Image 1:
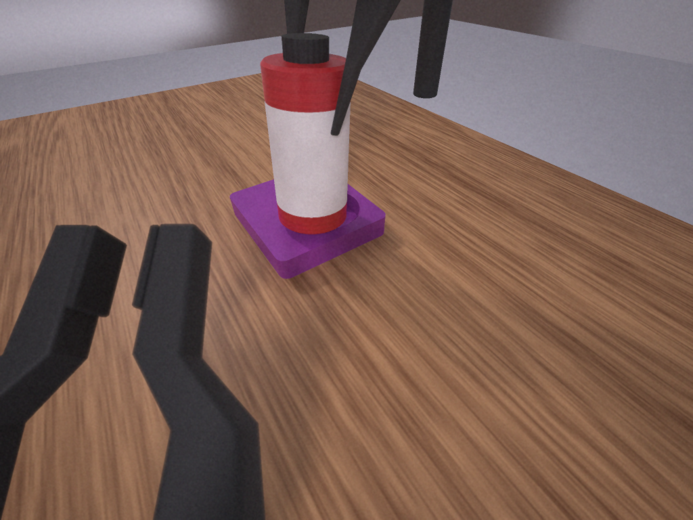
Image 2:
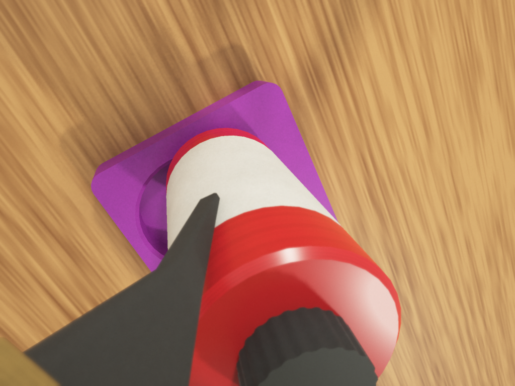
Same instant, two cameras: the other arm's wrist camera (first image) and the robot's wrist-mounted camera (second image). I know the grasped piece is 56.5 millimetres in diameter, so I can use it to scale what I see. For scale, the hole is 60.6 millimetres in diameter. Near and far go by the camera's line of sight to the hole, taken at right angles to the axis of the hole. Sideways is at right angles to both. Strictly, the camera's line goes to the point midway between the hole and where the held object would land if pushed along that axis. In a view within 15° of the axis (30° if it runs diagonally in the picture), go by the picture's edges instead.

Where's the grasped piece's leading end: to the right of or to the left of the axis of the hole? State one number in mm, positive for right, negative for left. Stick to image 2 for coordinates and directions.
17.6
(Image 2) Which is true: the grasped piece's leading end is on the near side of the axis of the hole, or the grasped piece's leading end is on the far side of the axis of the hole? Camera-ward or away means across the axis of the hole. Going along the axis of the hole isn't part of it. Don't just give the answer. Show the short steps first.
Image 2: leading end at [223, 182], hole at [200, 213]
Image 1: leading end at [312, 216], hole at [325, 206]
Let g be the gap along the axis, d the offset away from image 2's camera, and s the offset to the right in image 2
s ≈ 17.6 mm
In image 2 it looks -10.3 mm out along the axis: 0.4 g + 0.91 d - 0.1 s = -10.3
In image 1 it looks -7.3 mm out along the axis: 0.82 g + 0.51 d - 0.25 s = -7.3
Solving: g = 3.2 mm, d = -10.8 mm
Answer: near side
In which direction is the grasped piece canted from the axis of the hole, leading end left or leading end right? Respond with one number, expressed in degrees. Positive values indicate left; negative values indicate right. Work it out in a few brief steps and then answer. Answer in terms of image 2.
Leading end at [223, 182]
50 mm back along its center line: [242, 228]
If it were straight, that would be at [249, 221]
The difference has a component of 9.0 px left
At about 2.61 px/mm, that's 9.0 / 2.61 = 3.4 mm
Its back end leans asin(3.4 / 50) = 4° that way, so its leading end points right
Answer: -4
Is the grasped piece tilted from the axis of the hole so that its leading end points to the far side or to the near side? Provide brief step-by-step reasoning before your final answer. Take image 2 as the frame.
Leading end at [223, 182]
50 mm back along its center line: [242, 228]
If it were straight, that would be at [249, 221]
The difference has a component of 3.5 px to the far side
At about 2.3 px/mm, that's 3.5 / 2.3 = 1.5 mm
Its back end leans asin(1.5 / 50) = 2° that way, so its leading end points to the near side
Answer: near side
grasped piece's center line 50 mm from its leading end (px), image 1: [310, 159]
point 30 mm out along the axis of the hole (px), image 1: [323, 176]
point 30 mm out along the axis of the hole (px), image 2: [209, 238]
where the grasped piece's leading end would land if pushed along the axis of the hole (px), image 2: [222, 180]
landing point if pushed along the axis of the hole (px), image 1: [313, 219]
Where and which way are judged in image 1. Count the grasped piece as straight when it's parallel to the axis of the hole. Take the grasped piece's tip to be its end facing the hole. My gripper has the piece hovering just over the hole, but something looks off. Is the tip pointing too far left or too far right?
Too far left.
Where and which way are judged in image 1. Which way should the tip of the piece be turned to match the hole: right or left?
Right
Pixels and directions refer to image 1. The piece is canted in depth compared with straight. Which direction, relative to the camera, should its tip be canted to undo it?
Away from the camera
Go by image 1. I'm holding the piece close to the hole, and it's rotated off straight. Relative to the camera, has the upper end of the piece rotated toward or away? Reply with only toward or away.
away
